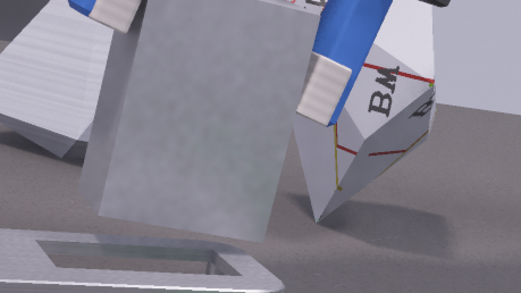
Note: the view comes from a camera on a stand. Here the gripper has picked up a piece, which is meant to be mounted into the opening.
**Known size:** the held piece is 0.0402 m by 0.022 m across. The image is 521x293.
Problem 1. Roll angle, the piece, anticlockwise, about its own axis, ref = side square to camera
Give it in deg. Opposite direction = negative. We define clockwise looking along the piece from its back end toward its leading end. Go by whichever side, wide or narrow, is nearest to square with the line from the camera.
18

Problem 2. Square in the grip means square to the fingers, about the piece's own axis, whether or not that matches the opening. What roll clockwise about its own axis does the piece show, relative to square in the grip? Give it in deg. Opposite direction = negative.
0

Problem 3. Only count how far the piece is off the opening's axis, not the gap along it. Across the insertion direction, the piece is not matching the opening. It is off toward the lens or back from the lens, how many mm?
Back from the lens, 20.2 mm.

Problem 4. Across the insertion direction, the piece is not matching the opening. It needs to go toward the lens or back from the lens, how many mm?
Toward the lens, 20.2 mm.

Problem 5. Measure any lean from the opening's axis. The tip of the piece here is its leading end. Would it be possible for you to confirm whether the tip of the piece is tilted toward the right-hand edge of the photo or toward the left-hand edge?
It is tilted toward the left-hand edge.

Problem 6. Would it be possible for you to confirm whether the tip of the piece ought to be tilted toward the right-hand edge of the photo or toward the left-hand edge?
It ought to be tilted toward the right-hand edge.

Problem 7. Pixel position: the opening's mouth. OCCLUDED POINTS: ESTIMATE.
[138, 257]

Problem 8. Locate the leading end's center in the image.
[170, 217]

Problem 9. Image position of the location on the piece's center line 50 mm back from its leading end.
[219, 11]

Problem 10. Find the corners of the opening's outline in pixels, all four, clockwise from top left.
[34, 239], [212, 249], [243, 276], [56, 267]

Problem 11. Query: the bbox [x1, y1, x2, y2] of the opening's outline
[34, 239, 243, 276]

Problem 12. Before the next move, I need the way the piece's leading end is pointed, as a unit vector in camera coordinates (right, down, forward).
[-0.26, 0.94, 0.20]

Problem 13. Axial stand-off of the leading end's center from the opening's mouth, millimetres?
5.9 mm

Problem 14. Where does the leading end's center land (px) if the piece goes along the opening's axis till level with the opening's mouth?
[167, 241]

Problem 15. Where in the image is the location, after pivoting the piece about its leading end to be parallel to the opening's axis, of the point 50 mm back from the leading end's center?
[196, 6]

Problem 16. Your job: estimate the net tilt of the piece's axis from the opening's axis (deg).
6 degrees
